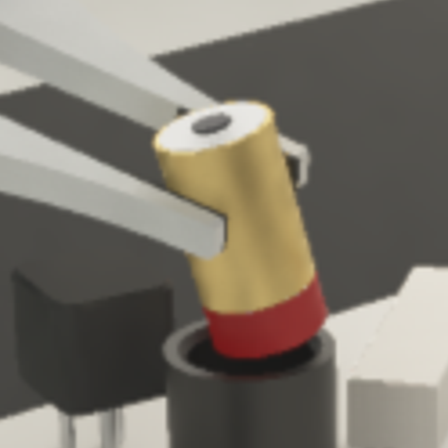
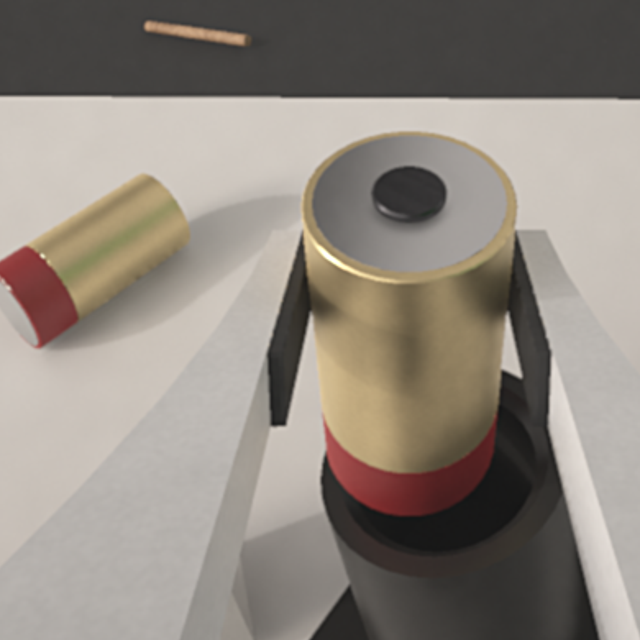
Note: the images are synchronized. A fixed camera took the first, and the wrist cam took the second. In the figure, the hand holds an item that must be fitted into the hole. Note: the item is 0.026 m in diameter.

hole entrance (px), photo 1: [250, 346]
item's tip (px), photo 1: [271, 329]
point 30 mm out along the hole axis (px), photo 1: [246, 219]
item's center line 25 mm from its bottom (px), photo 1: [242, 230]
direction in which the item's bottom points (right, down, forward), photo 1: [0.20, 0.88, 0.43]
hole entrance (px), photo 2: [442, 456]
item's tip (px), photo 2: [409, 433]
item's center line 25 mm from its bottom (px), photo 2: [409, 330]
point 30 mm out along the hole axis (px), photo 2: [407, 308]
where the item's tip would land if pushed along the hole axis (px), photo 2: [412, 446]
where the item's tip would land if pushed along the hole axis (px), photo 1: [271, 341]
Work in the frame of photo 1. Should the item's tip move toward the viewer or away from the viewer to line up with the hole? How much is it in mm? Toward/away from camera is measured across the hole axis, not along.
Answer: 2.3 mm toward
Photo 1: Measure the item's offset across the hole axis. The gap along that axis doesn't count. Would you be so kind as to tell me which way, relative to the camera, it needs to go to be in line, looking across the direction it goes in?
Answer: Toward the camera
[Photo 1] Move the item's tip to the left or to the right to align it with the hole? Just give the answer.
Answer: left
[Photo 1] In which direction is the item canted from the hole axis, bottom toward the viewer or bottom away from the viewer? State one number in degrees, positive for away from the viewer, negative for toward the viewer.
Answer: +3
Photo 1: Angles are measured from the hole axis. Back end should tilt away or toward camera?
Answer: away
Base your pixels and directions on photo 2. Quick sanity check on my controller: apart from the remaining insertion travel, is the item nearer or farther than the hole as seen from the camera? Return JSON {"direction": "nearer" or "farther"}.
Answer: {"direction": "farther"}
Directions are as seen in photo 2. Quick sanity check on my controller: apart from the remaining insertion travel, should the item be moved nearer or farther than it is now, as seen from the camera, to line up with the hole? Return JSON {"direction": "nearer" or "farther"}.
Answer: {"direction": "nearer"}
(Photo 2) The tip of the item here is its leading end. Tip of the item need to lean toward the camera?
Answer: Yes
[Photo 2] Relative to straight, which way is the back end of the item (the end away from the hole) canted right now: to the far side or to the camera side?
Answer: Camera side
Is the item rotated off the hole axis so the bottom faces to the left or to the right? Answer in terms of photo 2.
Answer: left
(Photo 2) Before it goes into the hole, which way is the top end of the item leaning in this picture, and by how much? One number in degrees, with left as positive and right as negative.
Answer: -8°
